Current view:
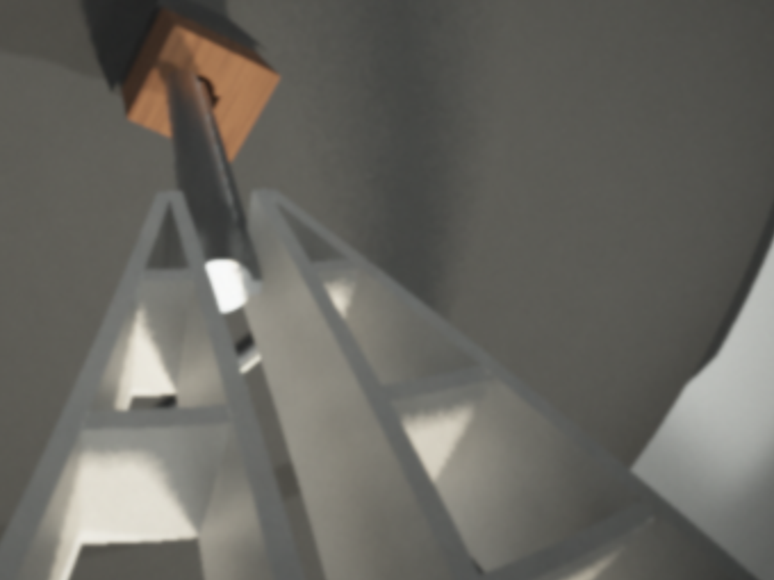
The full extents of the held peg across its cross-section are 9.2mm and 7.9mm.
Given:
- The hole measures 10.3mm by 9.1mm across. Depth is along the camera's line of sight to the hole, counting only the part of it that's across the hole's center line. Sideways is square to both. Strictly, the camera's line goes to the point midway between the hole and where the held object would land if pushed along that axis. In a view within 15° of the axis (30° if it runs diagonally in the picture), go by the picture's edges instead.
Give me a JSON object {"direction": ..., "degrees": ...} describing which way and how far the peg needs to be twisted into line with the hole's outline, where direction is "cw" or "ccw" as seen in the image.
{"direction": "cw", "degrees": 24}
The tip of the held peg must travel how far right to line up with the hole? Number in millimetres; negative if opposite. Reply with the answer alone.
2.2
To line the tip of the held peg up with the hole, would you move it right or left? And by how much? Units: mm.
2.2 mm right
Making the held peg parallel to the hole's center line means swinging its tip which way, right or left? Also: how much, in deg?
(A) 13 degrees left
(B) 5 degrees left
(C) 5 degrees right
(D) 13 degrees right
B
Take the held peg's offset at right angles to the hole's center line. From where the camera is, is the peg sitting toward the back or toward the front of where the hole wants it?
front
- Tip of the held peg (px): x=181, y=85
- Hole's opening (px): x=196, y=93
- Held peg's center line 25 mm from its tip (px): x=190, y=128
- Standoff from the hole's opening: 2.3 mm
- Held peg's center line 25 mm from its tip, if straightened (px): x=202, y=127
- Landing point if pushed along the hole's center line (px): x=179, y=81
